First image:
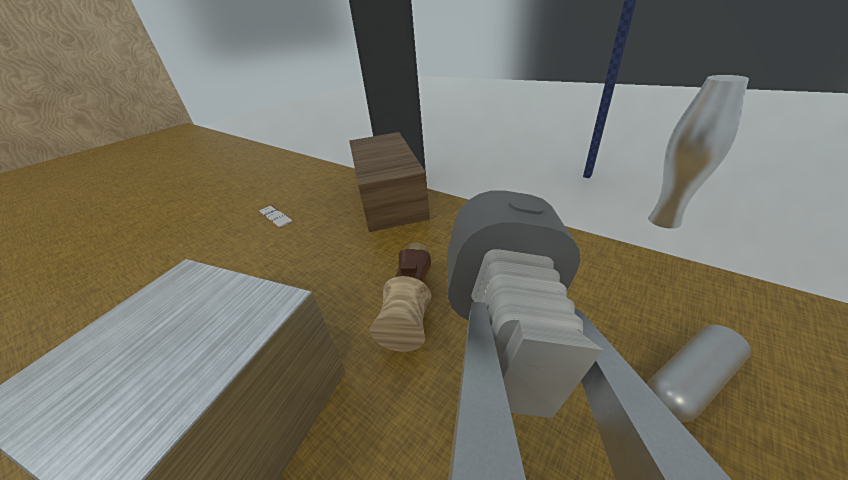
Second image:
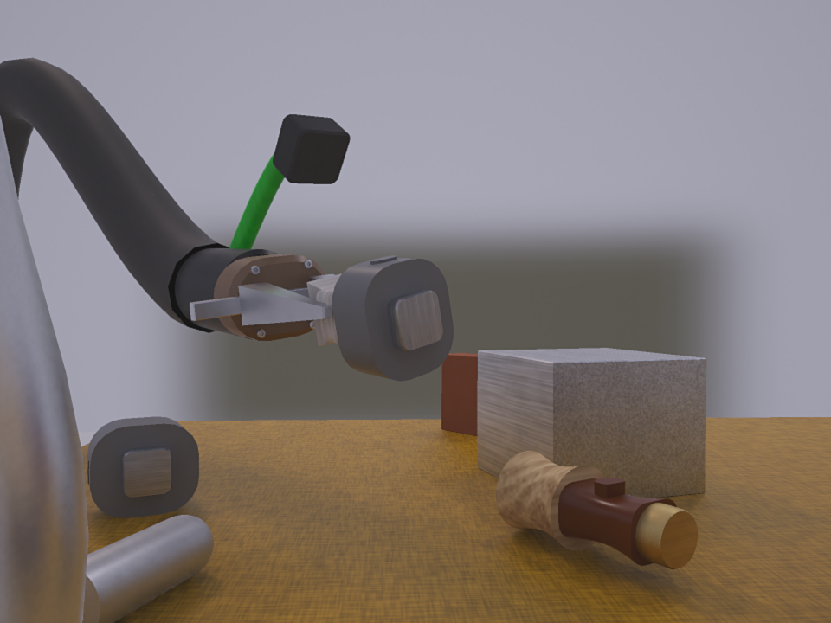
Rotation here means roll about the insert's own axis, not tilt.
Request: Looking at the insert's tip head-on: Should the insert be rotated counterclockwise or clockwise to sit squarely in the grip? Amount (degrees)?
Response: clockwise, 6 degrees

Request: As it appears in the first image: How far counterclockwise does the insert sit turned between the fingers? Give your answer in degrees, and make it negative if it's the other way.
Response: -6

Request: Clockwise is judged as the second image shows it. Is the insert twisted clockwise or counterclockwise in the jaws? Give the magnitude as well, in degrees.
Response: counterclockwise, 6 degrees

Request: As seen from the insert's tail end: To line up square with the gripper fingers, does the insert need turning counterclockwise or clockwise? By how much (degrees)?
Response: counterclockwise, 6 degrees
